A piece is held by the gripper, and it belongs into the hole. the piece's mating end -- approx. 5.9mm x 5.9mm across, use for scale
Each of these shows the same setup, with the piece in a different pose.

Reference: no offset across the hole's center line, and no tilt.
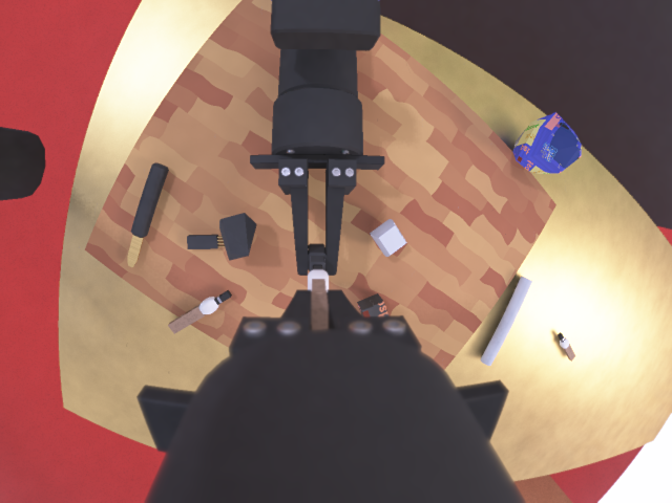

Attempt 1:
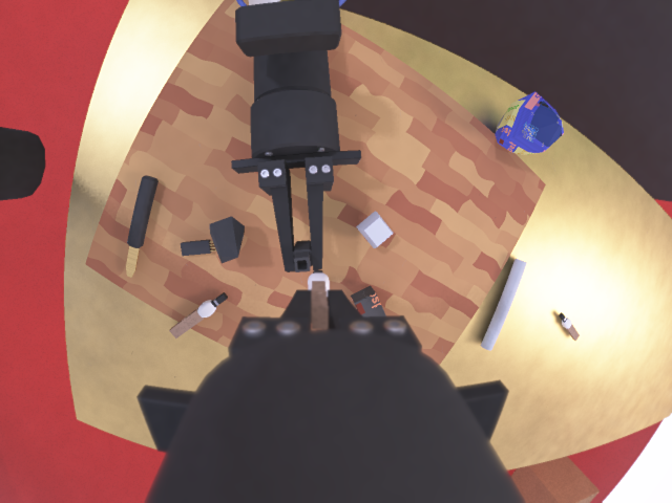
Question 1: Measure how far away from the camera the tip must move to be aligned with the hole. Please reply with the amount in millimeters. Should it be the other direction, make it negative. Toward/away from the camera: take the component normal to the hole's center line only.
-3.4
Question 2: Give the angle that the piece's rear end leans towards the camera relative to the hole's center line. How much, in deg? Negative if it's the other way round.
3
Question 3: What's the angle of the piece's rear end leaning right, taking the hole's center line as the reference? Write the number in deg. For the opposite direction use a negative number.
-1
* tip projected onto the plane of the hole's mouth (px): (317, 270)
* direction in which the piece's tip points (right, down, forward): [-0.04, -0.17, 0.98]

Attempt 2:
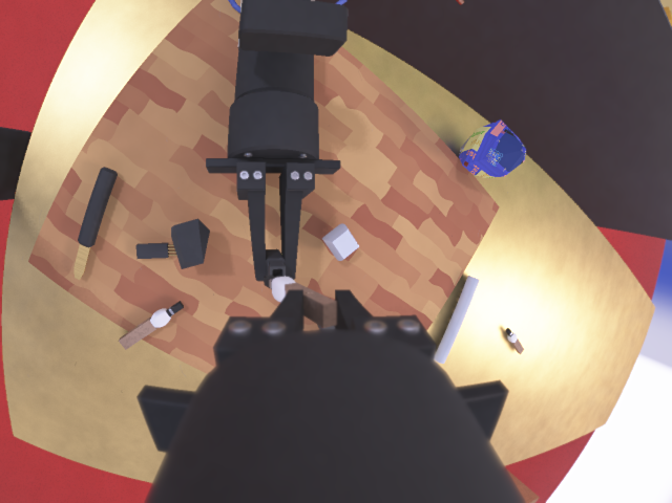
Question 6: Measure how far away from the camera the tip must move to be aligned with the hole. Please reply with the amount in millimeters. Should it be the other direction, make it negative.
-1.1
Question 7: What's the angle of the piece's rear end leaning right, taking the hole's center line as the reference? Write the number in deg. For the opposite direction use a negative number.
18
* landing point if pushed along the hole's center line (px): (267, 279)
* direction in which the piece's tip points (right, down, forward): [-0.53, -0.12, 0.84]

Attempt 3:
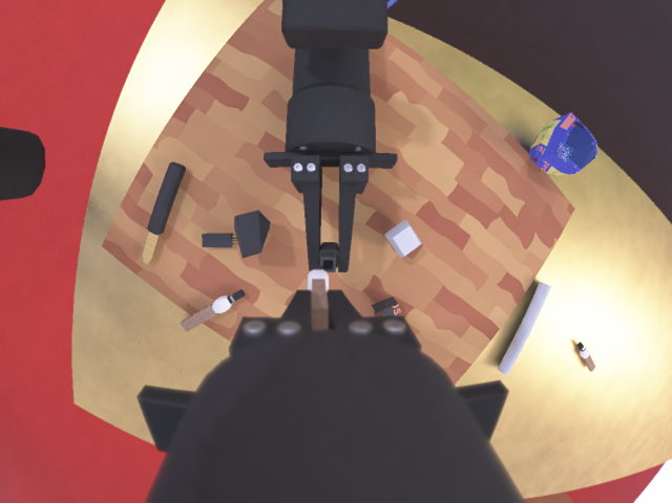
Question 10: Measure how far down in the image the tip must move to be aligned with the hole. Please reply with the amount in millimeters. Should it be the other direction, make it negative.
-3.2
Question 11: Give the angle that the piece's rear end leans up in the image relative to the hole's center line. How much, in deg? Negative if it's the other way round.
-3
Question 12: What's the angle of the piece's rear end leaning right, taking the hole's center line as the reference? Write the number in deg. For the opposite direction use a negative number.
4
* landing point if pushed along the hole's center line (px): (317, 269)
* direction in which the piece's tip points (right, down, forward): [-0.04, -0.23, 0.97]

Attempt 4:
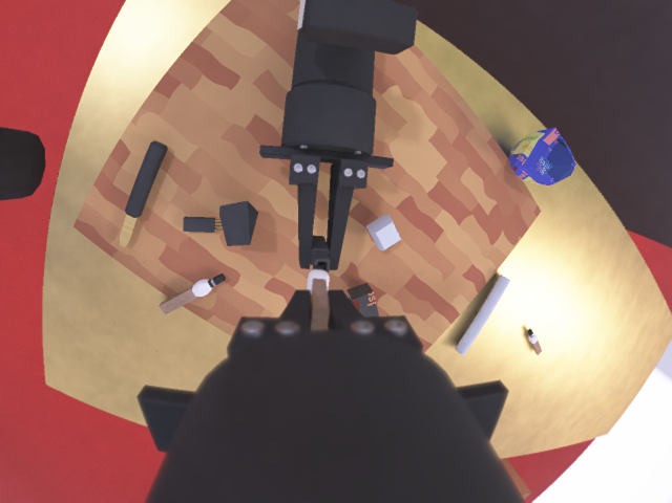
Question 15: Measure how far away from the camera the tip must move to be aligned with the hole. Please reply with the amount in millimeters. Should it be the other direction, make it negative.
1.5
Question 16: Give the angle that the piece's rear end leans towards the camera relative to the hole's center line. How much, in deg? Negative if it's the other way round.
7
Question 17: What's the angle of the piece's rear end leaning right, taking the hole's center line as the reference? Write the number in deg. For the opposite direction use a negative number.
-3
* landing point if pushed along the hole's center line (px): (316, 265)
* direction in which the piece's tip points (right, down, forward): [-0.04, -0.23, 0.97]

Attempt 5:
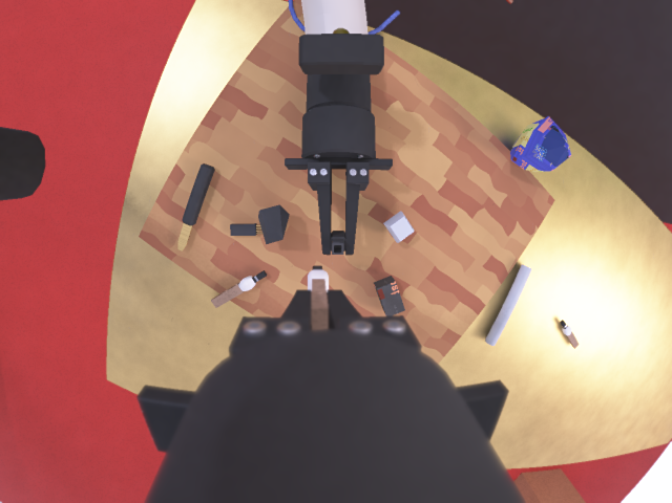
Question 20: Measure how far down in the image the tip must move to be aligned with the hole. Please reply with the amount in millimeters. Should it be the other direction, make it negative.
0.2
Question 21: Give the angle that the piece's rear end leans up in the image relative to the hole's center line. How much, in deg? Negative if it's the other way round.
0
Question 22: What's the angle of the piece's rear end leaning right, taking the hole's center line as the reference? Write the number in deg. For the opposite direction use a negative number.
5
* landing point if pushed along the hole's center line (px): (322, 248)
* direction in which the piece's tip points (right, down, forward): [-0.04, -0.23, 0.97]
